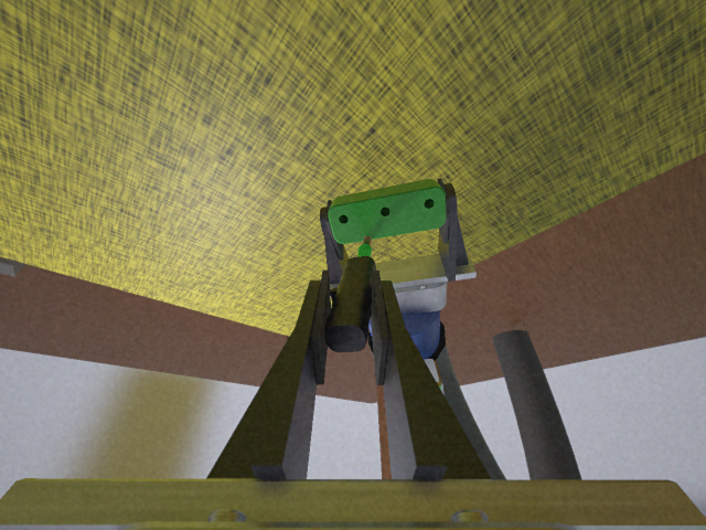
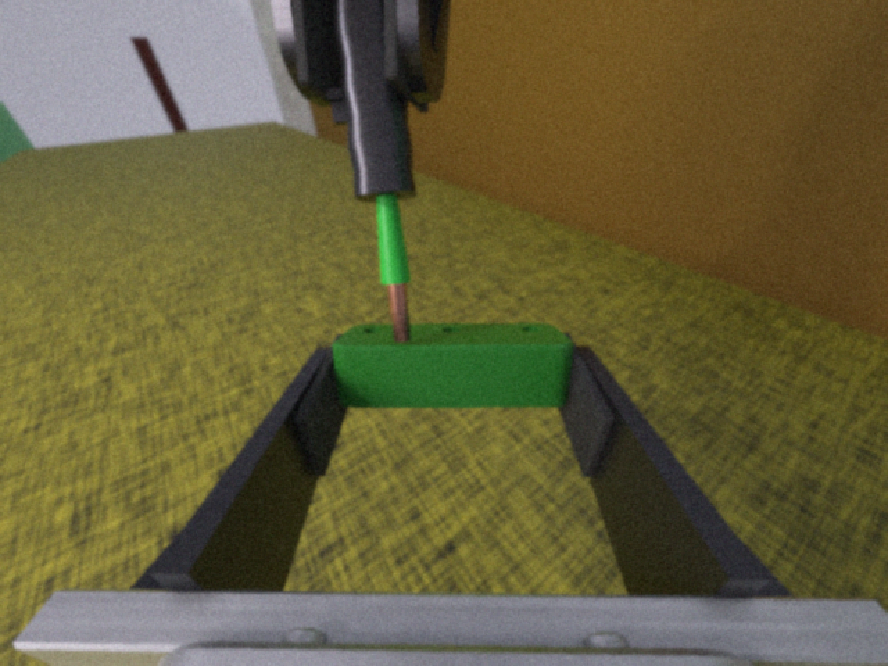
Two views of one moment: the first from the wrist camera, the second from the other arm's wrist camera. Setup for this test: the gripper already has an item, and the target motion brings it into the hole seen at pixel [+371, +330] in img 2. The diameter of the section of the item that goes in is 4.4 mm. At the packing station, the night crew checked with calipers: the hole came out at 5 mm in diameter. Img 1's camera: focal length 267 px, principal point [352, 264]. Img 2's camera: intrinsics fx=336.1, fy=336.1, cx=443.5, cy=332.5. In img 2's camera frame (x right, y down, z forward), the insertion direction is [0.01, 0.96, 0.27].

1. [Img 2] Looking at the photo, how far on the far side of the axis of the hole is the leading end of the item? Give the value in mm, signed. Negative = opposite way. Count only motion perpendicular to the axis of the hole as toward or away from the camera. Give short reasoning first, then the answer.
Img 2: tip at [402, 339], hole at [371, 330]
Img 1: tip at [367, 239], hole at [343, 219]
Let g be the gap along the axis, d the offset away from img 2's camera, and s the offset to the right in img 2
s ≈ 7.7 mm
In img 2 it looks -2.8 mm out along the axis: 0.97 g + 0.26 d - 0.01 s = -2.8
In img 1 it looks 7.2 mm out along the axis: 0.37 g - 0.73 d - 0.57 s = 7.2
Solving: g = 1.3 mm, d = -15.2 mm
Answer: -15.2

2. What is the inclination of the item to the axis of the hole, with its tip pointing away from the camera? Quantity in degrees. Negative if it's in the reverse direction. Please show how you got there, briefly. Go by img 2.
If it were straight, the item would be seen about 73° from end-on
It's seen about 77° from end-on
Its tail end leans 77 - 73 = 4° away from the camera, so its tip points towards the camera
Answer: -4

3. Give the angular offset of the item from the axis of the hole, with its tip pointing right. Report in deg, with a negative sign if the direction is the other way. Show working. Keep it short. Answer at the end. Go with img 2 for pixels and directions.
Tip at [402, 339]
50 mm back along its center line: [377, 107]
If it were straight, that would be at [390, 100]
The difference has a component of 13.8 px left
At about 4.98 px/mm, that's 13.8 / 4.98 = 2.8 mm
Its tail end leans asin(2.8 / 50) = 3° that way, so its tip points right
Answer: 3

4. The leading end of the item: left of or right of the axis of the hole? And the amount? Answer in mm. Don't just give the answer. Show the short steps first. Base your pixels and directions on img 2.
Tip at [402, 339], hole at [371, 330]
Gap along the axis ≈ 1.2 mm
Pushed straight in, it lands at [402, 344]
Its miss has a component of 29.9 px right
Scale that way ≈ 3.89 px/mm
Offset = 29.9 / 3.89 = 7.7 mm
Answer: right, 7.7 mm
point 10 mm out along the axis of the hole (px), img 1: [341, 226]
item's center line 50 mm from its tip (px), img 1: [355, 290]
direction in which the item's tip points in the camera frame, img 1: [0.14, -0.47, 0.87]
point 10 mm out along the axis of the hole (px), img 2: [369, 295]
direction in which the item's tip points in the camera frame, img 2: [0.08, 0.97, 0.22]
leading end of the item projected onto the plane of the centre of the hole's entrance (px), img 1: [367, 238]

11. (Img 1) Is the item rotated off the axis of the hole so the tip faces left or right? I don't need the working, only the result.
right

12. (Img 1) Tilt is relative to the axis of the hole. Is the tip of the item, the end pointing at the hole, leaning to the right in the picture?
Yes

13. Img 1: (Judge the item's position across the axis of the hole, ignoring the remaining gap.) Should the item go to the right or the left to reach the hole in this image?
The left

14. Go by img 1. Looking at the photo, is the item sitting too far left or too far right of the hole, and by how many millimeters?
Too far right, 14.2 mm
